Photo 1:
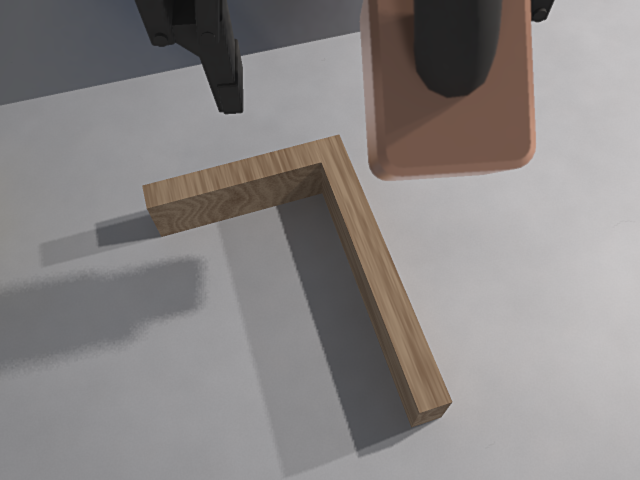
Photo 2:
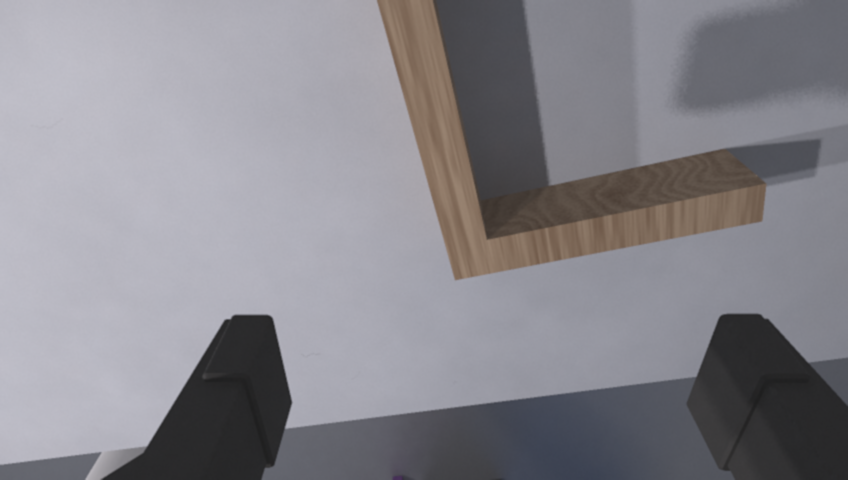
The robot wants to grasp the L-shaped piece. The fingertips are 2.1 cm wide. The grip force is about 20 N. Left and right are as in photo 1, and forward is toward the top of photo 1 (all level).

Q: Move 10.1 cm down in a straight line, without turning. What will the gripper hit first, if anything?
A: Nothing
